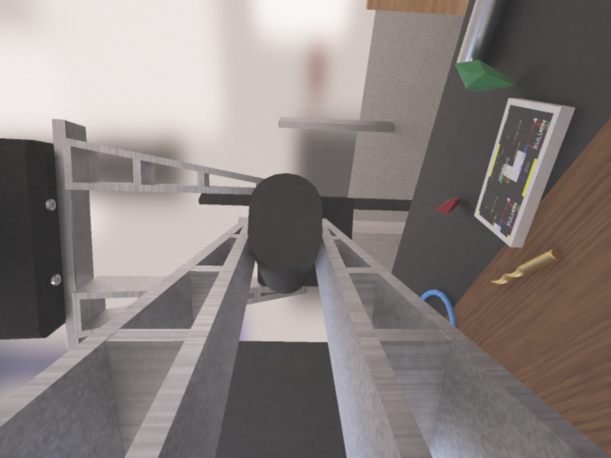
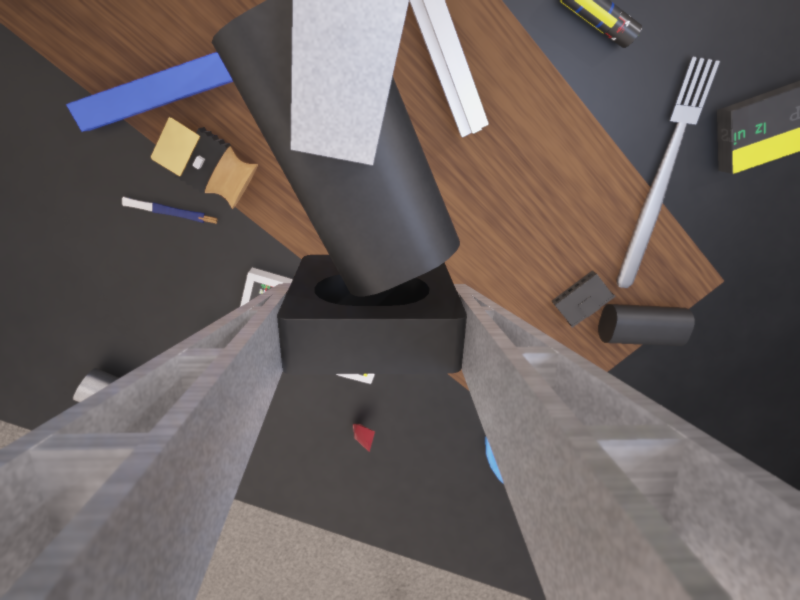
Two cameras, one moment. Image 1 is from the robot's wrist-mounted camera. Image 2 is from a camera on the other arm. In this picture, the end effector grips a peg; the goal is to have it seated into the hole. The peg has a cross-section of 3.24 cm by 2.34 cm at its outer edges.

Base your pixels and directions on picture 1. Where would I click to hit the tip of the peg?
(285, 260)

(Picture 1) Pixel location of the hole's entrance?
(295, 241)

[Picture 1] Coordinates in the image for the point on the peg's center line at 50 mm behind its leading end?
(285, 231)

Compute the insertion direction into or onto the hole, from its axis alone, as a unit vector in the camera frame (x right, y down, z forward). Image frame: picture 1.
[-0.05, -0.14, 0.99]

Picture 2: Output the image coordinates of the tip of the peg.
(403, 264)

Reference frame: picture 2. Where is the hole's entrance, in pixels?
(372, 287)

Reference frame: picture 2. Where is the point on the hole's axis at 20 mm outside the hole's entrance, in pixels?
(372, 218)

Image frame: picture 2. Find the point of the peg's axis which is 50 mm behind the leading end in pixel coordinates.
(311, 72)

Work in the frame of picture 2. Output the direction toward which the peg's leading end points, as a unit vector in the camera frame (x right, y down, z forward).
[0.41, 0.82, 0.41]

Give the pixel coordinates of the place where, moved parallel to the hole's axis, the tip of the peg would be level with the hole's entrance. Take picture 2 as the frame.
(402, 295)

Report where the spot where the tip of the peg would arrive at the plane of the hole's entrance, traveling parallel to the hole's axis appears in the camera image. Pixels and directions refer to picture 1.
(285, 256)

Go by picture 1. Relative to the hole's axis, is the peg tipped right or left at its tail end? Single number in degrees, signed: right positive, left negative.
+1

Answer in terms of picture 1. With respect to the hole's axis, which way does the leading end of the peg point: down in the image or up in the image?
down

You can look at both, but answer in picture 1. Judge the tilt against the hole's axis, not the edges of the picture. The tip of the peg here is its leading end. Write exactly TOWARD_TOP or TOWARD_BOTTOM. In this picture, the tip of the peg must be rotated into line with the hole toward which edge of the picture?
TOWARD_TOP

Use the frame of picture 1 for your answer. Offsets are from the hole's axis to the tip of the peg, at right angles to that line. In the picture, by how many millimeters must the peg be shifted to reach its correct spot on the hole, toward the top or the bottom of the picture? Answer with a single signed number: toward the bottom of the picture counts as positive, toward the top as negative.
-8 mm

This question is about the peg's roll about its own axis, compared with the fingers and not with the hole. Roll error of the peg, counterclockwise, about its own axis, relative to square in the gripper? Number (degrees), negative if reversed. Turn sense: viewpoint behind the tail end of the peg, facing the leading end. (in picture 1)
0

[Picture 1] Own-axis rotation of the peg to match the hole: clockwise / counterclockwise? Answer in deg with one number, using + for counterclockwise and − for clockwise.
-1

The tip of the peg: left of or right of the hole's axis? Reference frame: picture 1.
left

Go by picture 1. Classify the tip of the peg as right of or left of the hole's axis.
left

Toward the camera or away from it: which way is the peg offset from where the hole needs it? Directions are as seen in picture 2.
Toward

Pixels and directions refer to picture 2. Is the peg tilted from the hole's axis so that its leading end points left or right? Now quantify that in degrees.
right, 26 degrees

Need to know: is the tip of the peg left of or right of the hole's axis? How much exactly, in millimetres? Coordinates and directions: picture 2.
right, 8 mm

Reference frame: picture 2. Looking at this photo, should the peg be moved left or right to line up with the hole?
It should be moved left.
